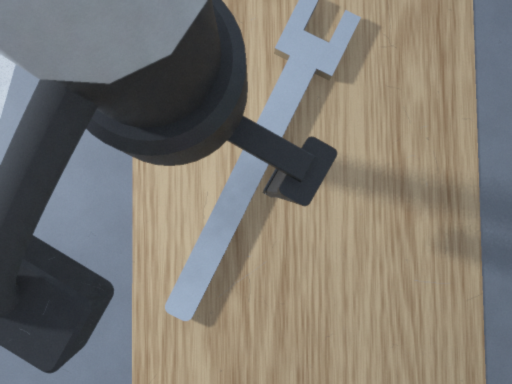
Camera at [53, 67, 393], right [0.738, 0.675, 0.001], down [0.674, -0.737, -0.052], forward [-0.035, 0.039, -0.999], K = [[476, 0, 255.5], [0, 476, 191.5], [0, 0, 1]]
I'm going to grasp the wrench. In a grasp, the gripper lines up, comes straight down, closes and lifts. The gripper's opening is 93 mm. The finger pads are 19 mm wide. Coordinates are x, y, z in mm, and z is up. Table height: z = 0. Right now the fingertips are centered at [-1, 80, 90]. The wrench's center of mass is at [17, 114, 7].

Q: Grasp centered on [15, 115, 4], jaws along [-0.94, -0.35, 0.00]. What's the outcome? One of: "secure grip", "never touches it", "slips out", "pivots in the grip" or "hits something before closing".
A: secure grip
